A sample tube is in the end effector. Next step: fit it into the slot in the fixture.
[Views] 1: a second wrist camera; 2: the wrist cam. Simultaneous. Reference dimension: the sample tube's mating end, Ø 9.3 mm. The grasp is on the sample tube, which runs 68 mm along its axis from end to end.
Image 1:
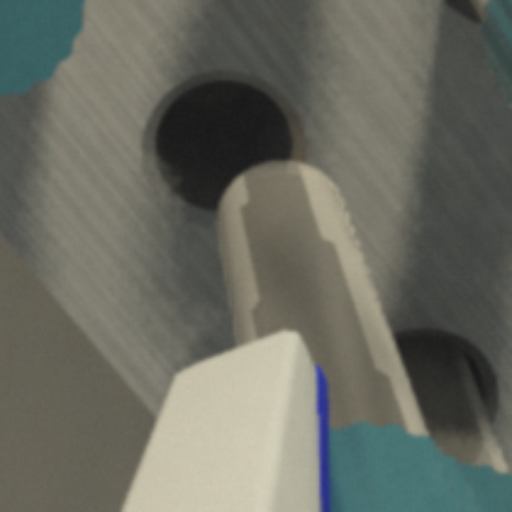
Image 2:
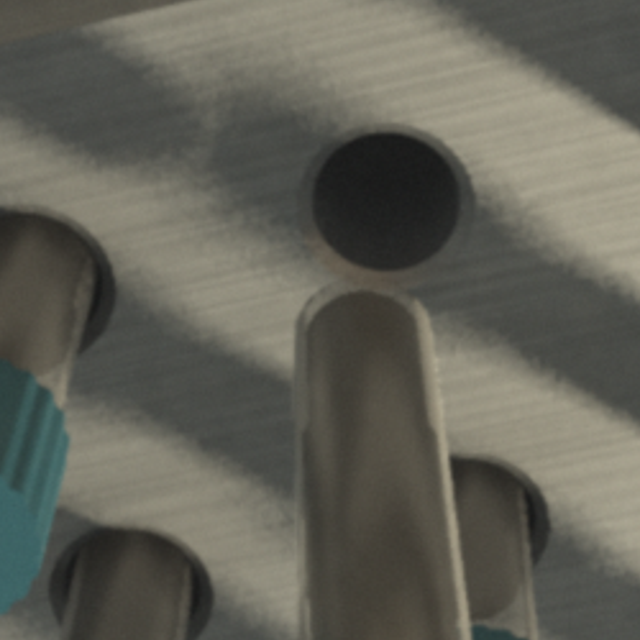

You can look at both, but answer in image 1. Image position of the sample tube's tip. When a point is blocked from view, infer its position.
(280,219)
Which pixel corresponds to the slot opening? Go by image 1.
(224,150)
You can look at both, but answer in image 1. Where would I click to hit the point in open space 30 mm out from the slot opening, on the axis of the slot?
(248,293)
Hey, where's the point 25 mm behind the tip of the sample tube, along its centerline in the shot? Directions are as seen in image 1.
(312,337)
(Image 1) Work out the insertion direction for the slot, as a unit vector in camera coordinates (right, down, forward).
[-0.09, -0.38, 0.92]
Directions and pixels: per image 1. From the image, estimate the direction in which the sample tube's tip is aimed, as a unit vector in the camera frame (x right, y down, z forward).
[-0.09, -0.33, 0.94]
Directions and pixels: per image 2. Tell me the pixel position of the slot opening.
(386,208)
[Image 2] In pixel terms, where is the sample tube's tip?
(362,334)
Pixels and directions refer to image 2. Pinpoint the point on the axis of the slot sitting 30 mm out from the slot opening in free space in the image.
(383,393)
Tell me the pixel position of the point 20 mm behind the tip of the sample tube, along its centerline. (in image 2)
(372,481)
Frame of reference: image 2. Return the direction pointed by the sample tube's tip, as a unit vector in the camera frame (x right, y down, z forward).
[-0.05, -0.52, 0.85]
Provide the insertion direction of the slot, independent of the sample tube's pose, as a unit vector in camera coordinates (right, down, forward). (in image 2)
[0.00, -0.50, 0.87]
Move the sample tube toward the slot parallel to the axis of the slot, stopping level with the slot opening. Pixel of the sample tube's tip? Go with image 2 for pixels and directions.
(365,245)
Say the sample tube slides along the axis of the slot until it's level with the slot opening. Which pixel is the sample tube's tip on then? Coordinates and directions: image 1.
(266,153)
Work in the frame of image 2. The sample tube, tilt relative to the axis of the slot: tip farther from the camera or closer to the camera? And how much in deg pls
1 degree closer
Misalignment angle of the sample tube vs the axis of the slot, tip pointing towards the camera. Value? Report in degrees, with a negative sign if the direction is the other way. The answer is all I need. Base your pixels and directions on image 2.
1
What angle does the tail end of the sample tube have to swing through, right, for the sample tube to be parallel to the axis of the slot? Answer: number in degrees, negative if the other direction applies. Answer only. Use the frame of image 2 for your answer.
-3
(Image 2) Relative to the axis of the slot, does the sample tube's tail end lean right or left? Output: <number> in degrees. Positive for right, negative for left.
3
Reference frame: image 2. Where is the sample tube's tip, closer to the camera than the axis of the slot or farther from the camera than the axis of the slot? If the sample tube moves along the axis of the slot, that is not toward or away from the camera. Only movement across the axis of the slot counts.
Farther
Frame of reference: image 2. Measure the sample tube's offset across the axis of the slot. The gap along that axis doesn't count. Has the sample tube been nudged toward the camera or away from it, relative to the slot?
Away from it
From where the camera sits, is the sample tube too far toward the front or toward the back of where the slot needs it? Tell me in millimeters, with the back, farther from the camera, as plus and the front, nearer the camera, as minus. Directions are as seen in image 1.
+0.8 mm
